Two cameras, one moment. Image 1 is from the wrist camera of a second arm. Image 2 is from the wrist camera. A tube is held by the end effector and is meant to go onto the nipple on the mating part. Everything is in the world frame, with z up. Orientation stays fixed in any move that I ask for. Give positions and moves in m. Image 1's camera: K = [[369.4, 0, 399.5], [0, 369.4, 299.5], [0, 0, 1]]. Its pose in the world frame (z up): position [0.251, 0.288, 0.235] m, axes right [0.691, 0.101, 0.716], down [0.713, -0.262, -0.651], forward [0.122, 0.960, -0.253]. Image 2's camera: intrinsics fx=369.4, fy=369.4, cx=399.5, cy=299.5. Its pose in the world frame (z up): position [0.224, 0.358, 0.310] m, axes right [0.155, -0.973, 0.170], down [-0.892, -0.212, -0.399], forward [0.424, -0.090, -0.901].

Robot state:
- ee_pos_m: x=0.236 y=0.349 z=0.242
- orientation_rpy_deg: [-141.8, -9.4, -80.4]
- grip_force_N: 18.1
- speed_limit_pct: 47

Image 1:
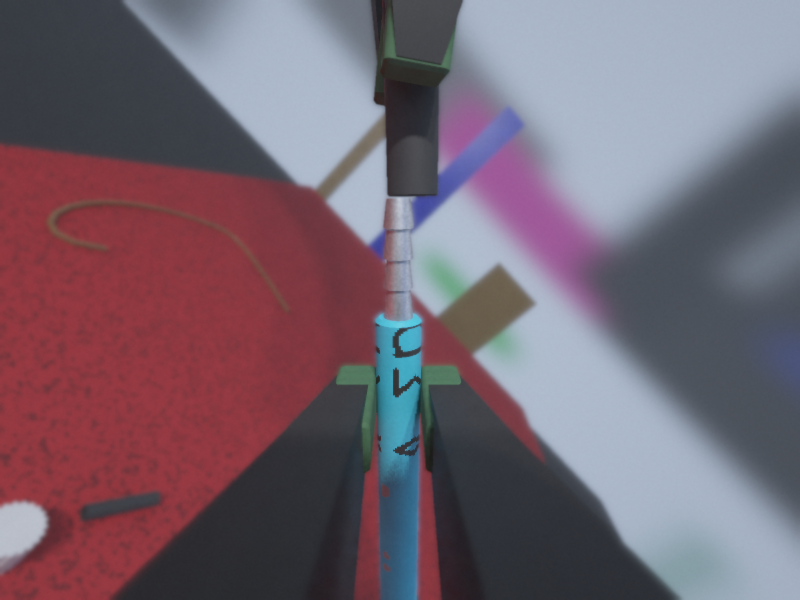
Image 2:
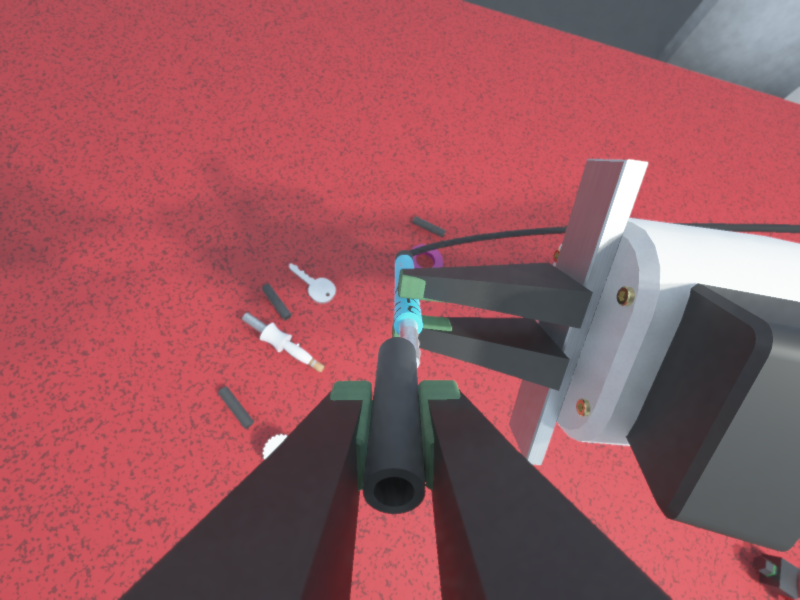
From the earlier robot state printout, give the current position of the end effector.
x=0.236 y=0.349 z=0.242
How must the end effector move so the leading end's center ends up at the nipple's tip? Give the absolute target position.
x=0.235 y=0.345 z=0.240
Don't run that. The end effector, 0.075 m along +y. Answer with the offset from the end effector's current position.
x=0.000 y=0.075 z=0.000
